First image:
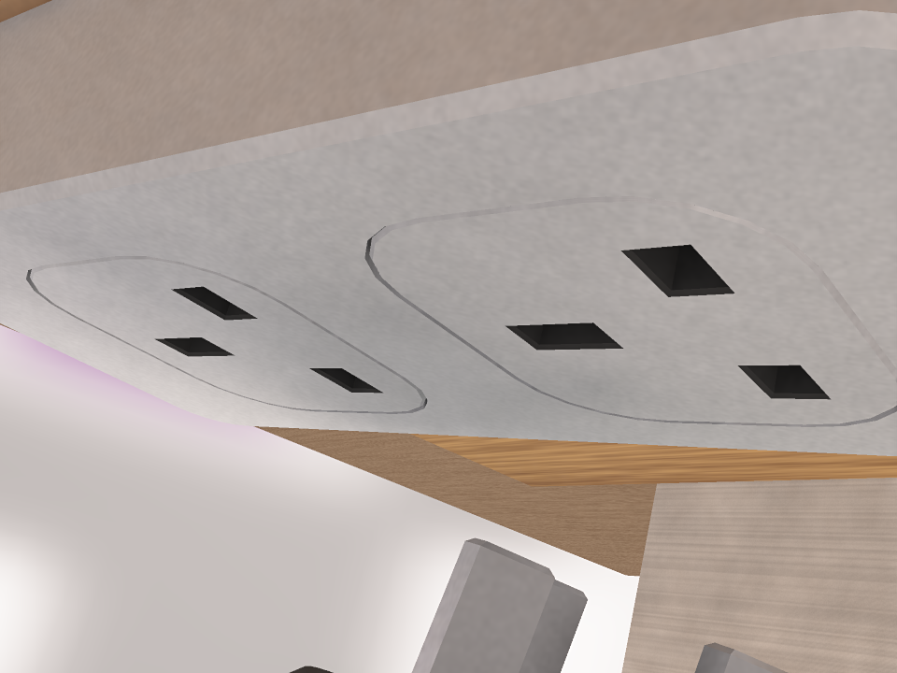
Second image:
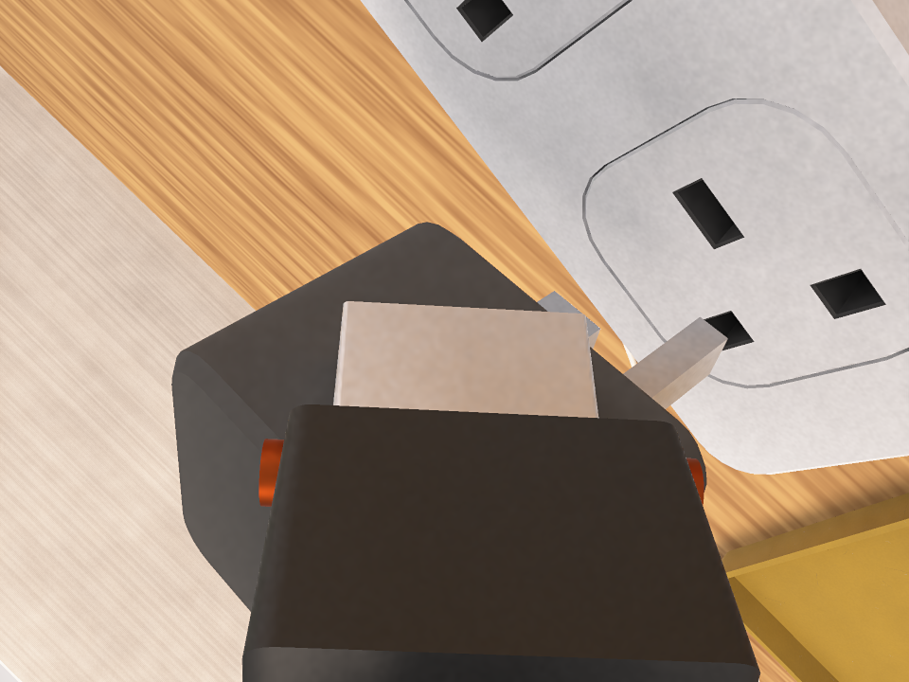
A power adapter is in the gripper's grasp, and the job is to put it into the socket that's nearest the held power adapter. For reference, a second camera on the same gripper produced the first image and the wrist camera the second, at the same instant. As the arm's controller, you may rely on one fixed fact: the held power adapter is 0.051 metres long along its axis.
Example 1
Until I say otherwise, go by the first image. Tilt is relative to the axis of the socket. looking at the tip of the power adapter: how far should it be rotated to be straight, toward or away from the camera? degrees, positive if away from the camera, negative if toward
+6°

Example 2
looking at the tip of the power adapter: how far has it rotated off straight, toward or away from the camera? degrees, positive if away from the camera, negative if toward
-6°

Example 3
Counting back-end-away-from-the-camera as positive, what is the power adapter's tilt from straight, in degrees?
6 degrees

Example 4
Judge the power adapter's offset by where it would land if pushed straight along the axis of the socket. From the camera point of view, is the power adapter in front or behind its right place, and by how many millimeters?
Behind, 5.0 mm

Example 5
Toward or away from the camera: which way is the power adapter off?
Away from the camera

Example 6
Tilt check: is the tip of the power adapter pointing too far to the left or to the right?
right

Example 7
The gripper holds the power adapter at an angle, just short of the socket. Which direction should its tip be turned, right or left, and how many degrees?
Left, 9 degrees

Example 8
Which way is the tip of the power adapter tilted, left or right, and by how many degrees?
Right, 9 degrees
